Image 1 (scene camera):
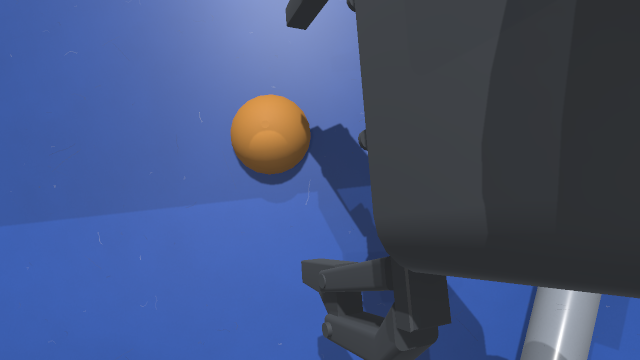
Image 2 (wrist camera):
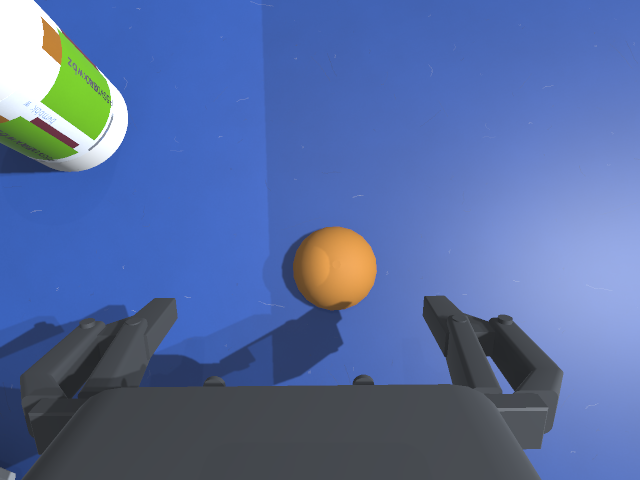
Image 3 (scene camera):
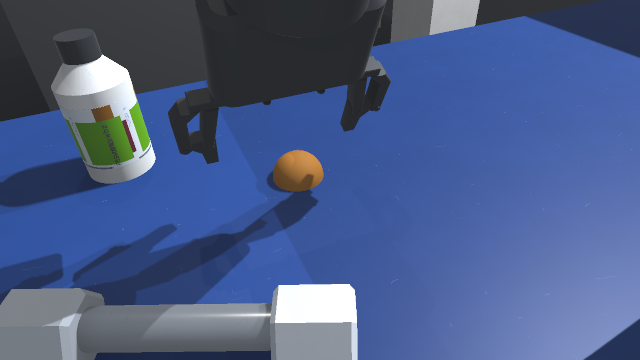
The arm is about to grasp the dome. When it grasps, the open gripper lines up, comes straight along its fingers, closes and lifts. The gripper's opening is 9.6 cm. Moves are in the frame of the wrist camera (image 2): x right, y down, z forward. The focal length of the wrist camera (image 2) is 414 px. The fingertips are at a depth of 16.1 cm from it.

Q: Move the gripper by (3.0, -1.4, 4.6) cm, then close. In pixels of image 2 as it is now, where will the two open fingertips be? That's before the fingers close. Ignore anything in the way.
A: (269, 266) and (461, 264)

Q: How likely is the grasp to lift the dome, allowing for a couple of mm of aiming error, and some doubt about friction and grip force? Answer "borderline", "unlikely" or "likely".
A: likely

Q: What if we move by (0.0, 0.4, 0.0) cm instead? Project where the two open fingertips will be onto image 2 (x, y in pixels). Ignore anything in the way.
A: (176, 318) and (423, 316)

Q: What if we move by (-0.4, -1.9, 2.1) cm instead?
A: (183, 257) and (401, 256)
